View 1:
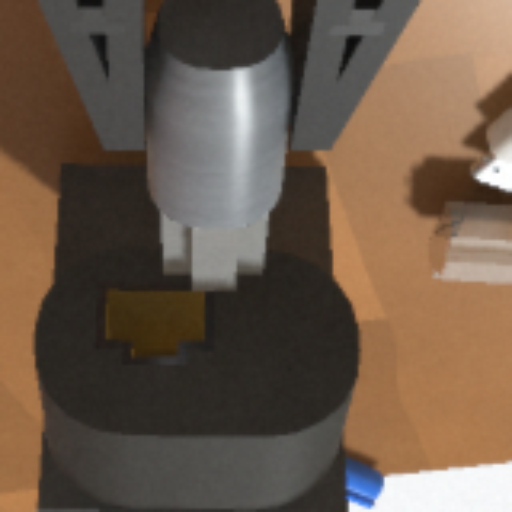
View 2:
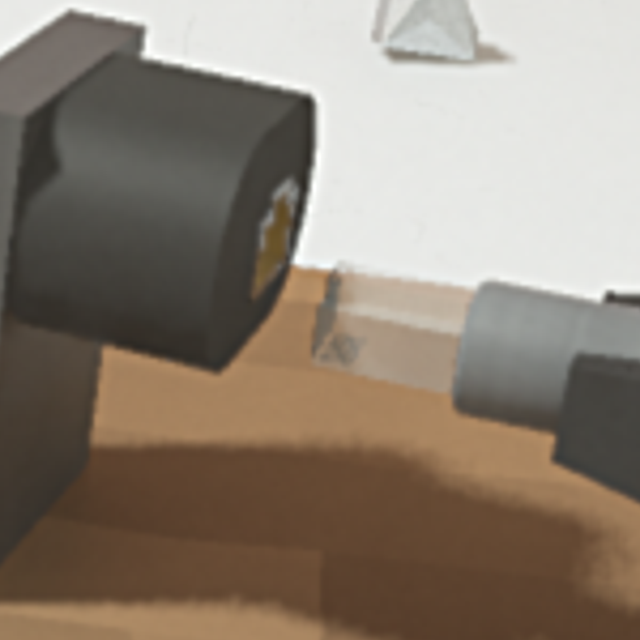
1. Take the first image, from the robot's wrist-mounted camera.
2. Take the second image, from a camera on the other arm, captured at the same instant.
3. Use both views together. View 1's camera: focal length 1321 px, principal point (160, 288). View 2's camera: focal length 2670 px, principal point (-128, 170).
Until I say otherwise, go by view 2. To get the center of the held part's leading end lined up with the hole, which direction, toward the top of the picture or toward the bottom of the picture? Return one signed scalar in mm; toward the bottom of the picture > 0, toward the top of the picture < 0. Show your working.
Tip at (326, 316), hole at (274, 243)
Gap along the axis ≈ 8.2 mm
Pushed straight in, it lands at (251, 297)
Its miss has a component of 58.2 px toward the bottom of the picture
Scale that way ≈ 9.31 px/mm
Offset = 58.2 / 9.31 = 6.3 mm
Answer: -6.3
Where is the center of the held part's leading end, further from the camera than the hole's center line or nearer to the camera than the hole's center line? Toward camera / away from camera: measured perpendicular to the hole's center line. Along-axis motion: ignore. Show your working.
View 2: tip at (326, 316), hole at (274, 243)
View 1: tip at (212, 251), hole at (155, 315)
Let g be the gap along the axis, d the offset away from view 2's camera, and s the offset downward in view 2
s ≈ 6.3 mm
In view 2 it looks 7.1 mm out along the axis: 0.98 g + 0.2 d = 7.1
In view 1 it looks 6.8 mm across the axis (right is positive): -0.92 d + 0.39 s = 6.8
Solving: g = 8.2 mm, d = -4.7 mm
Answer: Nearer
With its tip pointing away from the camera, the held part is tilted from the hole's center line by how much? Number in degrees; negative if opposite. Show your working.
If it were straight, the held part would be seen about 80° from end-on
It's seen about 80° from end-on
Its rear end leans 80 - 80 = 0°
Answer: 0
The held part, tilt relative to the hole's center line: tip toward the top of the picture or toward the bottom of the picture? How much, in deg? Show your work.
Tip at (326, 316)
20 mm back along its center line: (516, 355)
If it were straight, that would be at (515, 362)
The difference has a component of 7.0 px toward the top of the picture
At about 9.71 px/mm, that's 7.0 / 9.71 = 0.7 mm
Its rear end leans asin(0.7 / 20) = 2° that way, so its tip points toward the bottom of the picture
Answer: 2° down
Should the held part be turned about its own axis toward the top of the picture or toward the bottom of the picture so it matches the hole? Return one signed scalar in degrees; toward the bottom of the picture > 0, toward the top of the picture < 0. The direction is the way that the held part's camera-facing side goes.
-1
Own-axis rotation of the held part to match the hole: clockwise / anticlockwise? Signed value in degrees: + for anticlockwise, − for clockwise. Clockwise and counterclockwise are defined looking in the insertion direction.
-1
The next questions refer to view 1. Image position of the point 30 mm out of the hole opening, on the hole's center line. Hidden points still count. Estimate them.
(154, 166)
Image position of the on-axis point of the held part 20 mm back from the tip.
(215, 151)
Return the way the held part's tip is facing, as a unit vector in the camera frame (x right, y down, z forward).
[0.02, 0.50, 0.87]
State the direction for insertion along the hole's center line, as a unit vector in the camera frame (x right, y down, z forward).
[0.00, 0.53, 0.85]
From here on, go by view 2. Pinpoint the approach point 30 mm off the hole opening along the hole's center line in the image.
(551, 309)
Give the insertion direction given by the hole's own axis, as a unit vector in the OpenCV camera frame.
[-0.91, -0.22, 0.35]
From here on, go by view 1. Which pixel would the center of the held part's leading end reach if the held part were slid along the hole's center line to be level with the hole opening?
(210, 287)
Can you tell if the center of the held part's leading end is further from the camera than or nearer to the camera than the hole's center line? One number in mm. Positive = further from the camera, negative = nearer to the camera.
4.2
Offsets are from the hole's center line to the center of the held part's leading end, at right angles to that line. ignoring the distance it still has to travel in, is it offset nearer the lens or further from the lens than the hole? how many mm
further from the lens, 4.2 mm
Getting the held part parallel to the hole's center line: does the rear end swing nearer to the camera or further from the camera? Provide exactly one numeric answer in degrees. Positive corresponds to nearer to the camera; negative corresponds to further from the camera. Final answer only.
-2
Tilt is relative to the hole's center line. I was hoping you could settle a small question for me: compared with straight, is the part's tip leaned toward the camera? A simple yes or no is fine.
No
